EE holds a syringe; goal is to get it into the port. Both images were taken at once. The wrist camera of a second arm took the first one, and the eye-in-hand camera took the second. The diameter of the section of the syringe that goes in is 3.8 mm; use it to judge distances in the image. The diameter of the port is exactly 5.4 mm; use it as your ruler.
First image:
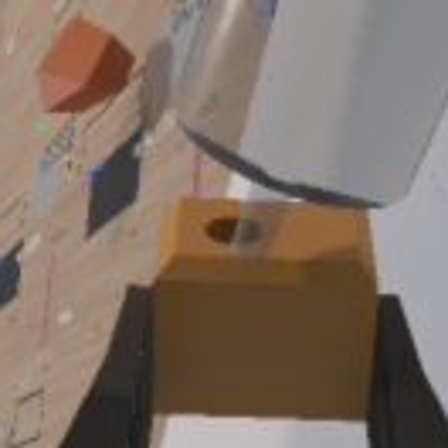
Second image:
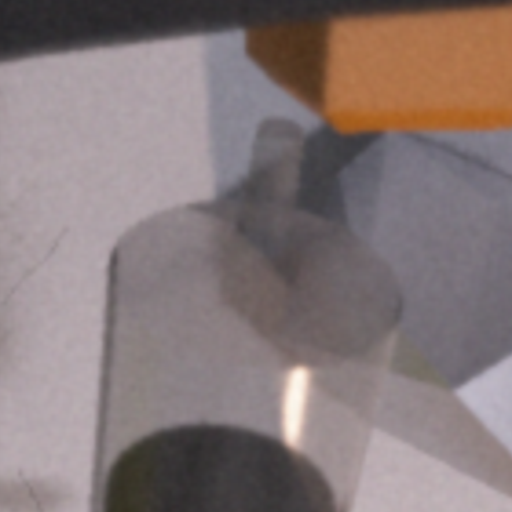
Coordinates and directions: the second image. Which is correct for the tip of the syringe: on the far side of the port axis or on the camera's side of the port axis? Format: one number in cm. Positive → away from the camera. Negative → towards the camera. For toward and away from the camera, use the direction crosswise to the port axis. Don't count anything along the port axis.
-0.1
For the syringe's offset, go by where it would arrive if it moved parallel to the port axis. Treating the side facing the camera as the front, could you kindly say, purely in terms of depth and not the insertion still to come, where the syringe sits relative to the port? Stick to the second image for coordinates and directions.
In front of it
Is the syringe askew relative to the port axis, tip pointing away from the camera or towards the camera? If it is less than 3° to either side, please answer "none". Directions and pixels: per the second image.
Towards
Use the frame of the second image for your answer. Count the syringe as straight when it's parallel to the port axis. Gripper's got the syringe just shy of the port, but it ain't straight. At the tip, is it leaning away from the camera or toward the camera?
Toward
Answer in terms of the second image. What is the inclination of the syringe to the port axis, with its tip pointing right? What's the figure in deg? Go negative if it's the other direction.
+6
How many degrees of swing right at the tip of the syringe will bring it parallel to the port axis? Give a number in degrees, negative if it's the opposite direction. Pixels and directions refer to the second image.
-6
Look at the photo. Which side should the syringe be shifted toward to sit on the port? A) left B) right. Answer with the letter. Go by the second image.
B
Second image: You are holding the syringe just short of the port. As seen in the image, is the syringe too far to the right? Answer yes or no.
No
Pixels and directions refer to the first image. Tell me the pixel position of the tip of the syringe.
(246, 256)
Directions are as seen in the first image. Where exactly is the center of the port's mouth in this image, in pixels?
(234, 230)
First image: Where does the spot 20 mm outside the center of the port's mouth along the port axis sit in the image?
(241, 19)
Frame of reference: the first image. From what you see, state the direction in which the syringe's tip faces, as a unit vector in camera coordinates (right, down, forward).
[-0.32, 0.82, 0.48]
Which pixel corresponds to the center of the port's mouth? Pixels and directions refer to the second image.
(388, 113)
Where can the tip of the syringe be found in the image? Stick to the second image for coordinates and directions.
(281, 128)
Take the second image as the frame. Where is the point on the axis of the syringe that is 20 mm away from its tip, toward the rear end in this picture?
(241, 371)
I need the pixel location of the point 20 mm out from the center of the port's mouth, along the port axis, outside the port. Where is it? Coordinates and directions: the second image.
(361, 397)
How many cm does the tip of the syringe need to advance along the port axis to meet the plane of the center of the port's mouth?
0.1 cm
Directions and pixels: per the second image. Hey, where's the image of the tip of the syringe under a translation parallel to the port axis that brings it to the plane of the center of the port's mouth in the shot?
(282, 110)
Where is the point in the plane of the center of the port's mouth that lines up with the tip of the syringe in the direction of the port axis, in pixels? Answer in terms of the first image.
(246, 268)
